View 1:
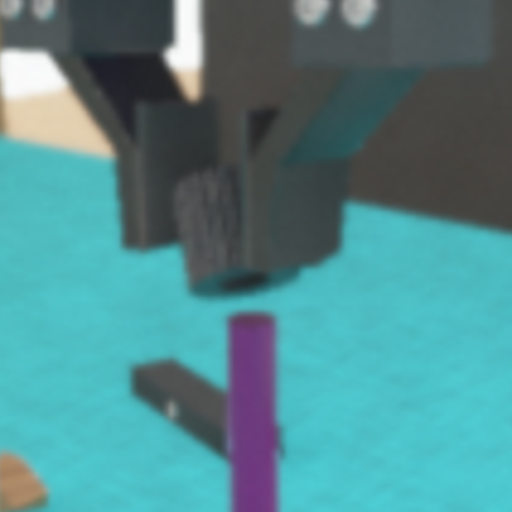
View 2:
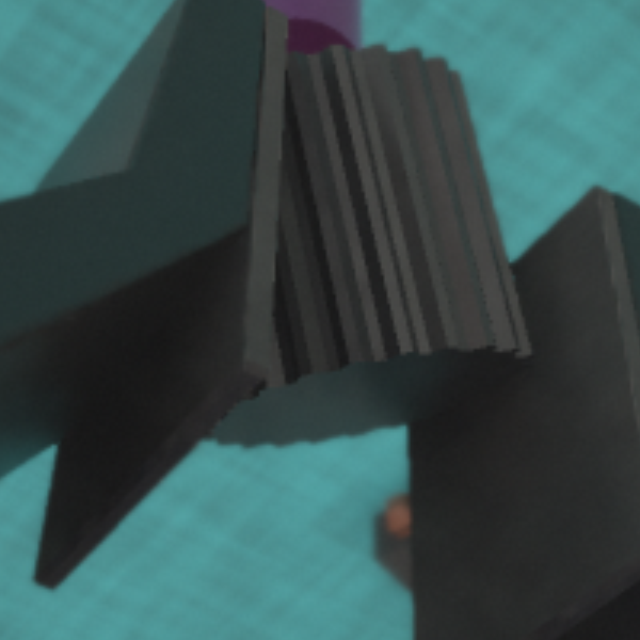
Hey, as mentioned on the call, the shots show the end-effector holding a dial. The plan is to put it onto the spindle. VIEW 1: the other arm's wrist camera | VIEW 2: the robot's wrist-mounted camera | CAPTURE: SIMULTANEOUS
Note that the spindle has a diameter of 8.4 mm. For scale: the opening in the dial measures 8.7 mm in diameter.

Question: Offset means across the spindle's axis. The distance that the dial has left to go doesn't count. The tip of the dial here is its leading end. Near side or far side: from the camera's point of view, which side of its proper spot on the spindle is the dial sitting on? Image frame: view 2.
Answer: Near side
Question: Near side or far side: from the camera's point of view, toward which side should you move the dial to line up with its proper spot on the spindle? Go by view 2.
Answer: Far side
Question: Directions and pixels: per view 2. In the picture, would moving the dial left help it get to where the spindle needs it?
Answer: Yes
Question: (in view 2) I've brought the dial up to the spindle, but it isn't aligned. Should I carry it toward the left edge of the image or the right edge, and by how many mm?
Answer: The left edge, 0.8 mm
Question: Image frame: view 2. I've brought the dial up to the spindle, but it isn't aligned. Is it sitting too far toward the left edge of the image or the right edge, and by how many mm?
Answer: The right edge, 0.8 mm
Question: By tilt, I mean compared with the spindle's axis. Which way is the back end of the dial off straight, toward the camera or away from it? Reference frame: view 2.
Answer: Away from the camera, by 32.3°.
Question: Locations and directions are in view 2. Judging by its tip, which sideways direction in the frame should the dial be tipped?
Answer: Right
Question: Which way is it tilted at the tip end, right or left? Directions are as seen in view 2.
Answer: left
